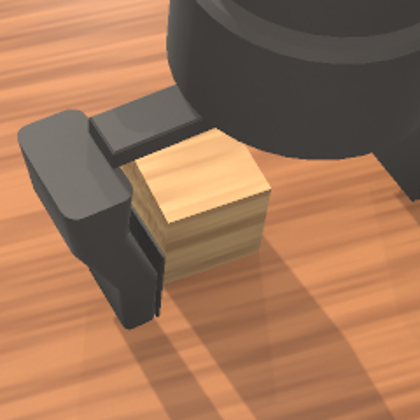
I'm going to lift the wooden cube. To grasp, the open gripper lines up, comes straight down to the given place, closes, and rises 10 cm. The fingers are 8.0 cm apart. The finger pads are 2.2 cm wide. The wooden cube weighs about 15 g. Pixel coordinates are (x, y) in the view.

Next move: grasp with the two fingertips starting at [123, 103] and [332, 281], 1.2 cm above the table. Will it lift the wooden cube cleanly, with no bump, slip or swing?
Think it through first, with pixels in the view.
Way in: clear.
The fingers overlap it by 1.7 cm from their tips.
Width at the pads: 3.3 cm
Once gripped, the pads press on it about 10° from head-on.
Weight: about 15 g
Center of mass: [192, 196], 0.9 cm horizontally from the middle of where it's gripped
The pads can hold that.
Answer: Yes.
